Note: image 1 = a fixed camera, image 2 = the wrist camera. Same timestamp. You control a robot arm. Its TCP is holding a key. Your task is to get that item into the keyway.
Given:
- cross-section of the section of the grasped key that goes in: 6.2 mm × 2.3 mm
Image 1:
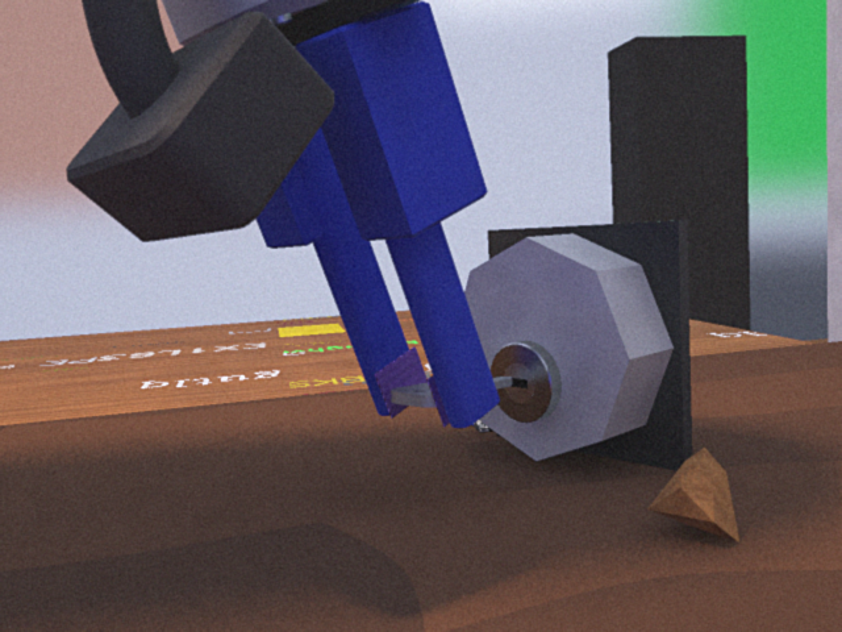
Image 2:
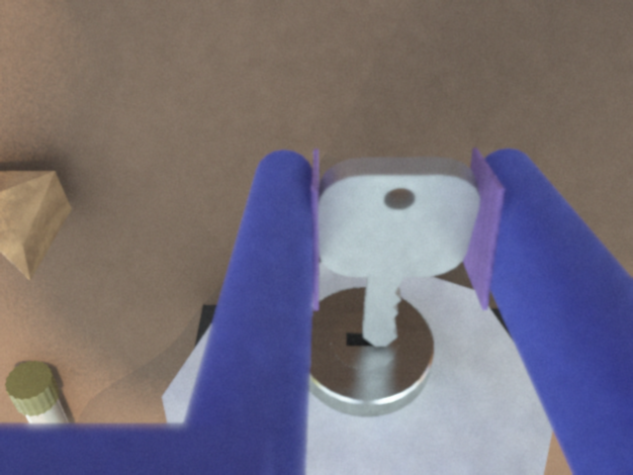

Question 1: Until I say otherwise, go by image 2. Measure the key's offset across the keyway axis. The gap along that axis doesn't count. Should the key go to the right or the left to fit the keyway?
It should go to the left.
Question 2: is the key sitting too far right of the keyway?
yes
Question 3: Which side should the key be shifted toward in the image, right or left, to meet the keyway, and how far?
Left, 3 mm
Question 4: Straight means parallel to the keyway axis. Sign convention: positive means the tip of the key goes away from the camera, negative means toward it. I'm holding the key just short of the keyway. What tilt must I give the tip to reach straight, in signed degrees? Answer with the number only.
-2
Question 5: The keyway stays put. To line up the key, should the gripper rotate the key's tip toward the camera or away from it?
Rotate the tip 2° toward the camera.
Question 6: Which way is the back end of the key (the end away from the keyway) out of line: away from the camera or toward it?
Toward it
